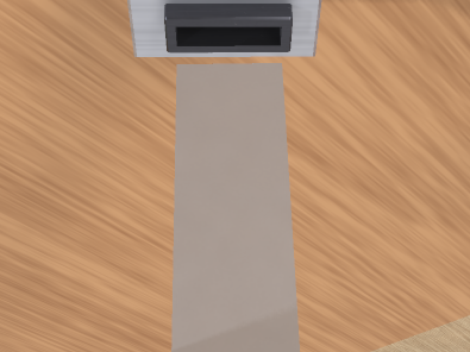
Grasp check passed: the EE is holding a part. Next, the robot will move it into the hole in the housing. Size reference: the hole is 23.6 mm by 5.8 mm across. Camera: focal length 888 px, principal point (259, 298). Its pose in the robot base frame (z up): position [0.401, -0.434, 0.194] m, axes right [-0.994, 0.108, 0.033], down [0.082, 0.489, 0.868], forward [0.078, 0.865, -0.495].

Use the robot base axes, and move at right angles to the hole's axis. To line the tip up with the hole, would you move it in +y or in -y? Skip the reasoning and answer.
+y
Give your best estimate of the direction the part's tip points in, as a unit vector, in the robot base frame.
[0.00, 0.00, -1.00]
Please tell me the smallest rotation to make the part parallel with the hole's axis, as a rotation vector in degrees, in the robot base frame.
[0, 0, 0]
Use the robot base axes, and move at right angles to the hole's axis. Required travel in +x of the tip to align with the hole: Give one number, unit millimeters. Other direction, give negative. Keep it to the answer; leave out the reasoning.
0.2
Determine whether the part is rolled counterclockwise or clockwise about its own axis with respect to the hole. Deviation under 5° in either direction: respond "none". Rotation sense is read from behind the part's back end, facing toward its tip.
none
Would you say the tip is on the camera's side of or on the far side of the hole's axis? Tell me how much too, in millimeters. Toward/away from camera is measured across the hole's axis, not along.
Camera's side, 1.3 mm
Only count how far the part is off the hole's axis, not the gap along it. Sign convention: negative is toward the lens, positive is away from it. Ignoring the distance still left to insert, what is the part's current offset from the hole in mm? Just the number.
-1.3
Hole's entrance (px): (228, 36)
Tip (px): (229, 71)
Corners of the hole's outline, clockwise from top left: (175, 26), (281, 26), (280, 45), (176, 46)
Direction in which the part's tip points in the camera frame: [-0.03, -0.87, 0.49]
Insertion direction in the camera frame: [-0.03, -0.87, 0.49]
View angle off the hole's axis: 44°
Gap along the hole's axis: 11.8 mm
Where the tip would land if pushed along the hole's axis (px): (228, 32)
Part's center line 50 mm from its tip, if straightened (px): (233, 266)
